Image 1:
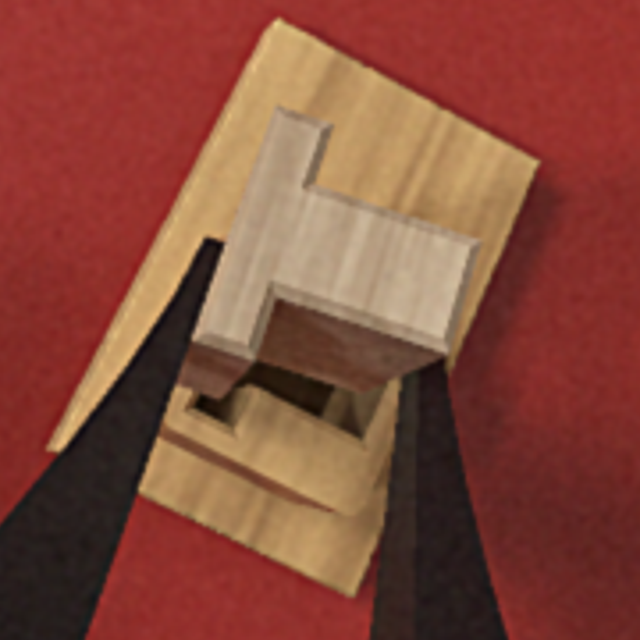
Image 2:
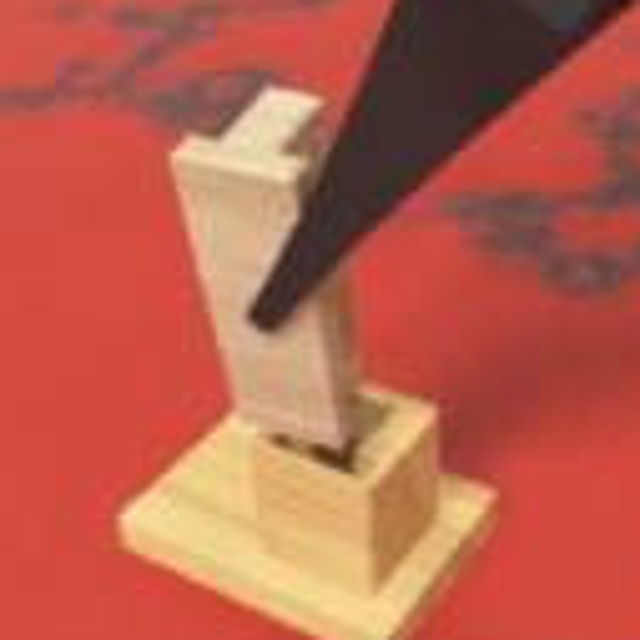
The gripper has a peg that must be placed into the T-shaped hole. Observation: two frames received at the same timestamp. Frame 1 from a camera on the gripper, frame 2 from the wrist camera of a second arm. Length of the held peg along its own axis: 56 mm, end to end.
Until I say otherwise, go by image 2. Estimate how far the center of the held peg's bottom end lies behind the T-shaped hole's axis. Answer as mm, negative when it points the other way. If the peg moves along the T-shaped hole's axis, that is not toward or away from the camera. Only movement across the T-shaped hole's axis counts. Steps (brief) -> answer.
Image 2: tip at x=316, y=399, T-shaped hole at x=345, y=426
Image 1: tip at x=290, y=325, T-shaped hole at x=308, y=364
Let g be the gap along the axis, d the offset away from image 2's camera, and s the offset to the right in image 2
s ≈ -4.7 mm
In image 2 it looks 4.9 mm out along the axis: 0.76 g + 0.64 d + 0.01 s = 4.9
In image 1 it looks -1.8 mm out along the axis: 0.24 g + 0.96 d + 0.12 s = -1.8
Solving: g = 9.6 mm, d = -3.7 mm
Answer: -3.7
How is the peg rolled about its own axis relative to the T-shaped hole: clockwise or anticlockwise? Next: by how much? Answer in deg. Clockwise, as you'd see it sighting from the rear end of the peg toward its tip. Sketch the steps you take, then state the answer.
Across its tip, its midline runs from x=272, y=387 to x=361, y=411
Matched to the T-shaped hole, that would run from x=275, y=383 to x=358, y=415
So it's rolled about 7° anticlockwise
Answer: anticlockwise, 7°
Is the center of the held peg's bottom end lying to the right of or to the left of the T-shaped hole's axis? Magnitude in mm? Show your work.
Tip at x=316, y=399, T-shaped hole at x=345, y=426
Gap along the axis ≈ 9.6 mm
Pushed straight in, it lands at x=319, y=441
Its miss has a component of 26.5 px to the left
Scale that way ≈ 5.69 px/mm
Offset = 26.5 / 5.69 = 4.7 mm
Answer: left, 4.7 mm
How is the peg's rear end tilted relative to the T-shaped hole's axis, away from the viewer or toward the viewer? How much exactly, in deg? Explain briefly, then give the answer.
Tip at x=316, y=399
50 mm back along its center line: x=269, y=159
If it were straight, that would be at x=296, y=133
The difference has a component of 21.3 px toward the viewer
At about 3.14 px/mm, that's 21.3 / 3.14 = 6.8 mm
Its rear end leans asin(6.8 / 50) = 8° that way, so its tip points away from the viewer
Answer: toward, 8°
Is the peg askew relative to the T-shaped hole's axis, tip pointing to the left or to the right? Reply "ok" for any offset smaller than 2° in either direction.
right
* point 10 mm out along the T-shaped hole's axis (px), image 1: x=331, y=362
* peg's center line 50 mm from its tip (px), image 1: x=343, y=266
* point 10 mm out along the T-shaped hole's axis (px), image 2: x=342, y=381
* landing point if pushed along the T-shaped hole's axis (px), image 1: x=270, y=328
